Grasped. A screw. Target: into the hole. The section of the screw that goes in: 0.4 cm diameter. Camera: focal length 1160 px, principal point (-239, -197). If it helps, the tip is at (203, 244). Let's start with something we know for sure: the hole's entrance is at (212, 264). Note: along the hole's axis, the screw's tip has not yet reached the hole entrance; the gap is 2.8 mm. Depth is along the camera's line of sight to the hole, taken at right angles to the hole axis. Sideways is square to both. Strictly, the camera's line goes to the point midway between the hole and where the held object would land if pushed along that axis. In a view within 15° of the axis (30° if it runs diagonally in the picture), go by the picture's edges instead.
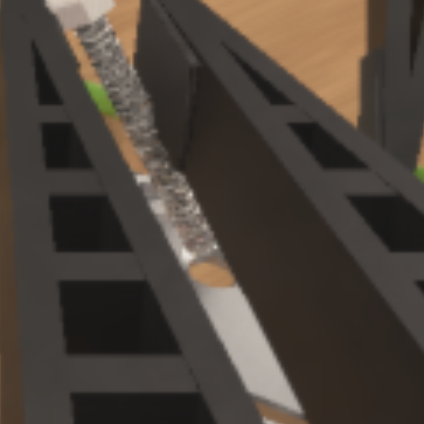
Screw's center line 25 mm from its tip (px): (101, 45)
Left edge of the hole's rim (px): (189, 258)
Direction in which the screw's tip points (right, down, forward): [0.47, 0.88, 0.06]
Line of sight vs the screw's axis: 59°
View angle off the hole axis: 48°
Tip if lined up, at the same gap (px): (215, 245)
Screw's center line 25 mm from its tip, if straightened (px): (232, 52)
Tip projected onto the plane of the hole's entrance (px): (200, 264)

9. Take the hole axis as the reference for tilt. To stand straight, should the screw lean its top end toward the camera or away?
toward

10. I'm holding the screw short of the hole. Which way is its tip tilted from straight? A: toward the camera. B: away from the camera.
A

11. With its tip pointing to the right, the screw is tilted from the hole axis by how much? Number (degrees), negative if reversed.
31

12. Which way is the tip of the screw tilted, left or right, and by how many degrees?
Right, 31 degrees
